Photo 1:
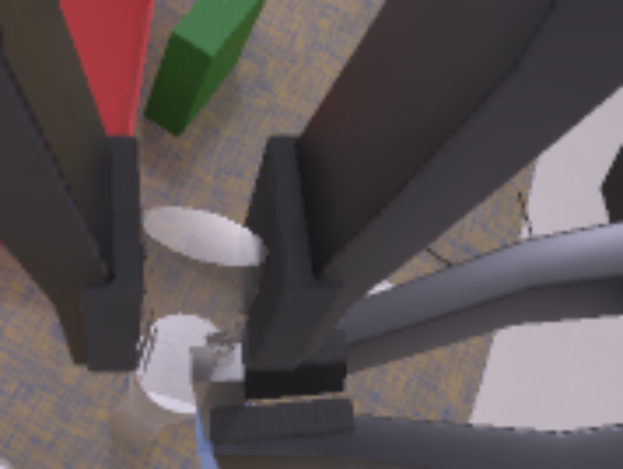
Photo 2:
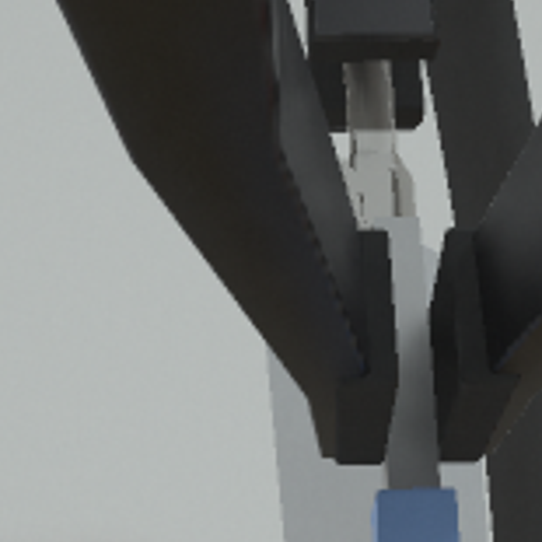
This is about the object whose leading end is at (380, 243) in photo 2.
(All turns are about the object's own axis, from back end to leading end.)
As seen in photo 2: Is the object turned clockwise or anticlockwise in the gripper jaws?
Anticlockwise

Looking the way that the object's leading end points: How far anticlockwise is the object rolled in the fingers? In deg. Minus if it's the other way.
-20

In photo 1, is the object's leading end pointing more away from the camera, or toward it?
Away

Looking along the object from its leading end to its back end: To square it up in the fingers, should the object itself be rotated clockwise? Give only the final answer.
Yes

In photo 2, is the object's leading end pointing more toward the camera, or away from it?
Toward
